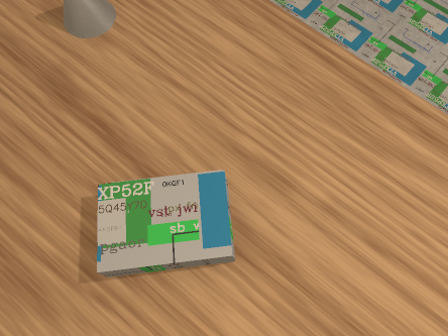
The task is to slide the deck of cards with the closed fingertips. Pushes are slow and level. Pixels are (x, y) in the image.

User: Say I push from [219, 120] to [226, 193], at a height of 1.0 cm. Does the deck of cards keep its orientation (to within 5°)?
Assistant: No.
